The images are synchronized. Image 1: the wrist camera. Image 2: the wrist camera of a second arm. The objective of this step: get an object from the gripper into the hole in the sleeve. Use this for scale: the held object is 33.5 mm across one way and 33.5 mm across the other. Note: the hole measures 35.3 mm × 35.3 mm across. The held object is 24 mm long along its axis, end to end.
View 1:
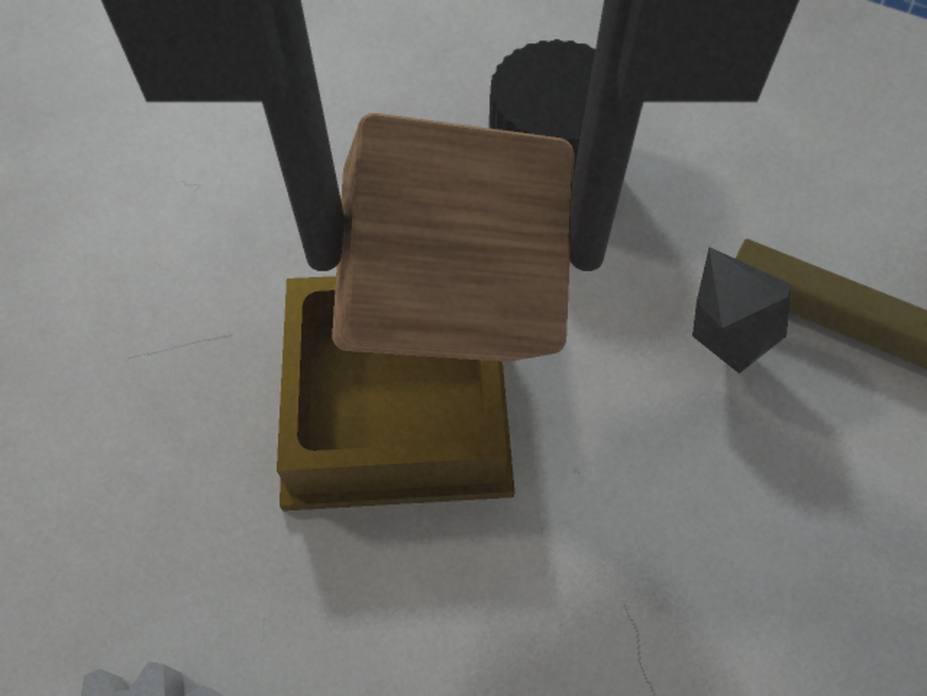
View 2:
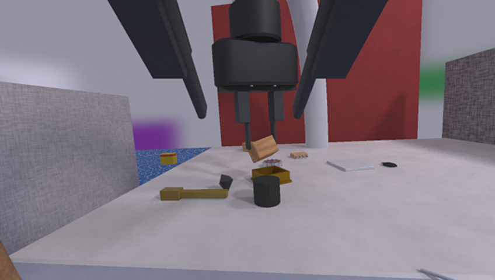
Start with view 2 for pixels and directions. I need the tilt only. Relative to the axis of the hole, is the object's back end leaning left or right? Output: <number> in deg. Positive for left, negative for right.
23

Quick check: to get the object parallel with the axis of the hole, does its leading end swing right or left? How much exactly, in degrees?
23° left

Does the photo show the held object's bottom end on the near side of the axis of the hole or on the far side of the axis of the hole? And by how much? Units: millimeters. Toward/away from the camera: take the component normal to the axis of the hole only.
10.8 mm to the near side

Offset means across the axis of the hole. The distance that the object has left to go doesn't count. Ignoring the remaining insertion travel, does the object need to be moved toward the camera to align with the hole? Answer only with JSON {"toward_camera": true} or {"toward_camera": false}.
{"toward_camera": false}

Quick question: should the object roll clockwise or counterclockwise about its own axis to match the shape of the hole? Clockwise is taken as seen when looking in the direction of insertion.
Counterclockwise

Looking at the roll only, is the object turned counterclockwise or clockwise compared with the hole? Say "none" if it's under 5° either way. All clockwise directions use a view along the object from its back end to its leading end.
none

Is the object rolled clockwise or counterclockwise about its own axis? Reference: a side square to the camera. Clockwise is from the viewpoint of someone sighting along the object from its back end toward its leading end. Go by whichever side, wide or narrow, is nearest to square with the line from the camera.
Counterclockwise

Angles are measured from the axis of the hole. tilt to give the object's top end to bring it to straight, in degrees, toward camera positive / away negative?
+17°
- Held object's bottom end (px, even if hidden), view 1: (433, 261)
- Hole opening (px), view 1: (390, 362)
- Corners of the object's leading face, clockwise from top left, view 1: (346, 160), (524, 182), (516, 359), (334, 346)
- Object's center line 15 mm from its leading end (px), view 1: (451, 246)
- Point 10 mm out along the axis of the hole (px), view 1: (386, 337)
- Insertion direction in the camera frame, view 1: [0.00, 0.49, 0.87]
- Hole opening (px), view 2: (270, 170)
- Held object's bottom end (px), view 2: (266, 156)
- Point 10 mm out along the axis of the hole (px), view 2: (269, 163)
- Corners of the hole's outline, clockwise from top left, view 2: (254, 169), (274, 165), (286, 170), (265, 175)
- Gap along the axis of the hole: 23.2 mm
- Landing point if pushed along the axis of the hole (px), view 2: (266, 172)
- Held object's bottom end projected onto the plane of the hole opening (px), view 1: (436, 328)
